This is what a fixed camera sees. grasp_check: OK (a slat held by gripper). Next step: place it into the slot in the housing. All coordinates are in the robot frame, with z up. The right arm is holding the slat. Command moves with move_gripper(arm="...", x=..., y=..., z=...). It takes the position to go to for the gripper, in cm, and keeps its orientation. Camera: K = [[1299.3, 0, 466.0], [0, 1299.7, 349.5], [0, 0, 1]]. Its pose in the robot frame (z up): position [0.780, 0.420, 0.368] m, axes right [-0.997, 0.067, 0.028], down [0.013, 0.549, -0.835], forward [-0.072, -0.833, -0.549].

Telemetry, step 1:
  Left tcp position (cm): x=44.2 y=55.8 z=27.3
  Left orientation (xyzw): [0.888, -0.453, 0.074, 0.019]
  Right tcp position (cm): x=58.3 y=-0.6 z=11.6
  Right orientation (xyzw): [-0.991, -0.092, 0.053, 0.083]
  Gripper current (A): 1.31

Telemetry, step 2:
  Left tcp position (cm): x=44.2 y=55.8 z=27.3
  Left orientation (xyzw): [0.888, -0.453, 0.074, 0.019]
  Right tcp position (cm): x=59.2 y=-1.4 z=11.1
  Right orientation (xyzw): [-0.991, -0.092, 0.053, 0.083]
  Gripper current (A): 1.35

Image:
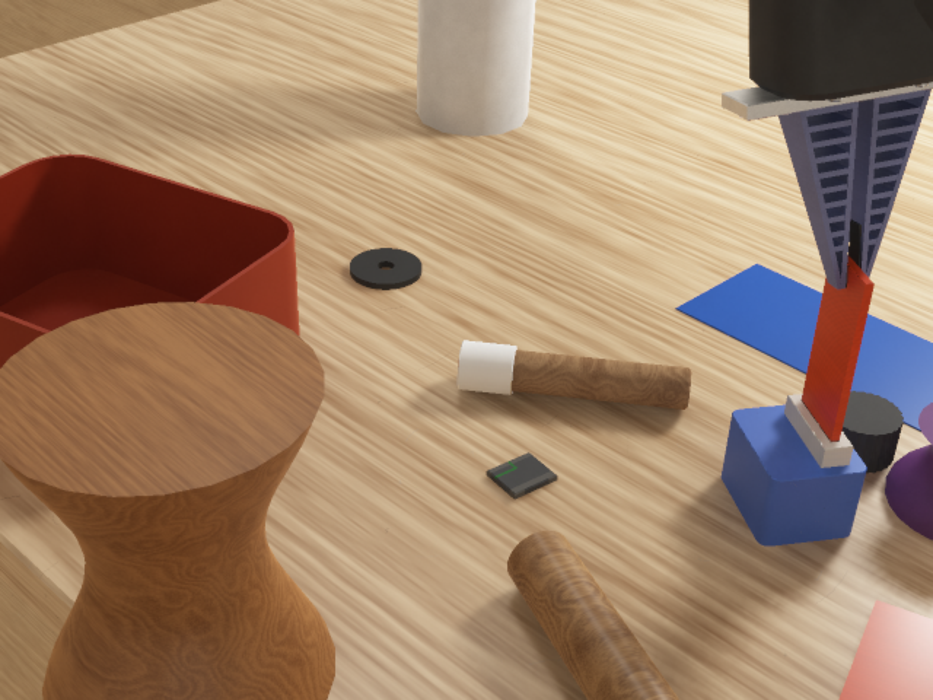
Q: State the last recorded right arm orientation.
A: [-0.991, -0.092, 0.053, 0.083]
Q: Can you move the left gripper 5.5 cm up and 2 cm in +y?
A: move_gripper(arm="left", x=44.2, y=57.8, z=32.8)
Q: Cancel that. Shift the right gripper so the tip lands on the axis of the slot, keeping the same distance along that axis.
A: move_gripper(arm="right", x=59.2, y=-1.4, z=11.1)
